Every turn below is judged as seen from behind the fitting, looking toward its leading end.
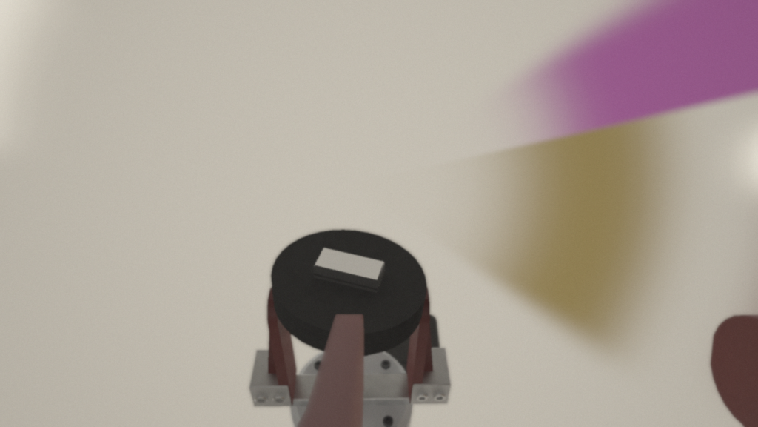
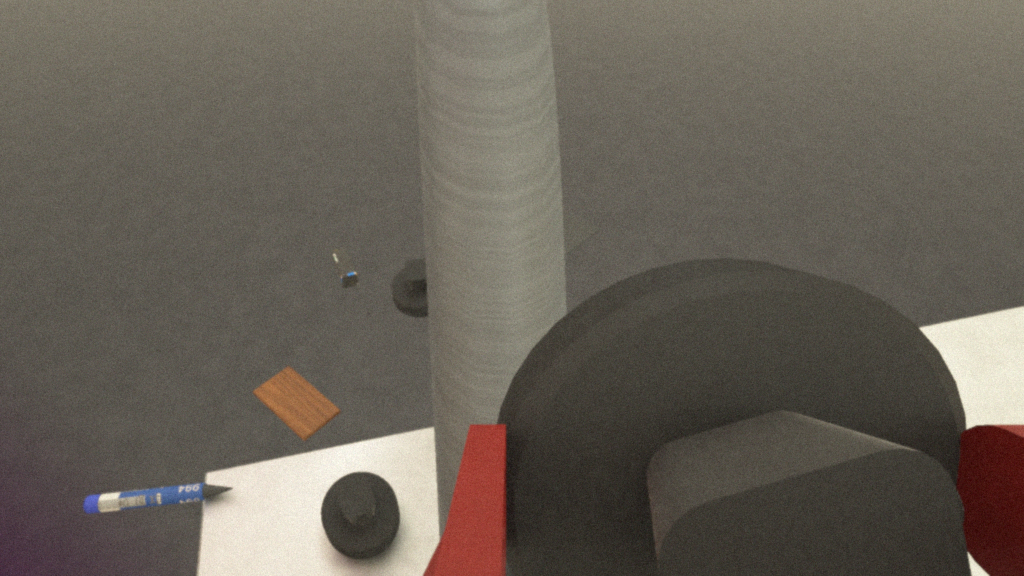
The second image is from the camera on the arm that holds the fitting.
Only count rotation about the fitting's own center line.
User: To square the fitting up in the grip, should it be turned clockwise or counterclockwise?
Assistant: Clockwise
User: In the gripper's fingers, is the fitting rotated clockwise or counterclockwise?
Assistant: Counterclockwise
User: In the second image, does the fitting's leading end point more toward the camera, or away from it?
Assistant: Away
